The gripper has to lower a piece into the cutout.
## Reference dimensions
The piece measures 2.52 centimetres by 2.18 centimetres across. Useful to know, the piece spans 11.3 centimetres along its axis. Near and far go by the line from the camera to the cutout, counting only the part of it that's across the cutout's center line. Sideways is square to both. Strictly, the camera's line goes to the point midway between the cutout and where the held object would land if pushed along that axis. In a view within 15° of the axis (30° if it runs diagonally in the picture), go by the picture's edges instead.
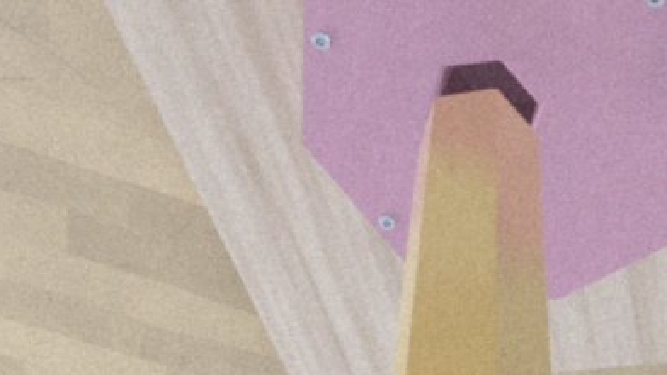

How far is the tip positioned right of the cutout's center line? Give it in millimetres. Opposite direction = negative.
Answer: 0.8
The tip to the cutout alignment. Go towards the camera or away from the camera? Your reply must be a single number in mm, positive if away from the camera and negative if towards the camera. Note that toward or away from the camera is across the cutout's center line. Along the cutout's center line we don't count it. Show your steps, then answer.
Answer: Tip at [478, 143], cutout at [484, 113]
Gap along the axis ≈ 26.7 mm
Pushed straight in, it lands at [496, 87]
Its miss has a component of 28.1 px towards the camera
Scale that way ≈ 4.07 px/mm
Offset = 28.1 / 4.07 = 6.9 mm
Final answer: 6.9
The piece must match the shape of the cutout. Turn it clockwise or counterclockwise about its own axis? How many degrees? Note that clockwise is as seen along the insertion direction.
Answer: 2 degrees counterclockwise
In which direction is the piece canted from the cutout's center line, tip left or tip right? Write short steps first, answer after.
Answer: Tip at [478, 143]
50 mm back along its center line: [473, 275]
If it were straight, that would be at [432, 279]
The difference has a component of 37.3 px right
At about 5.91 px/mm, that's 37.3 / 5.91 = 6.3 mm
Its tail end leans asin(6.3 / 50) = 7° that way, so its tip points left
Final answer: left
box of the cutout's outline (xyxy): [432, 62, 536, 160]
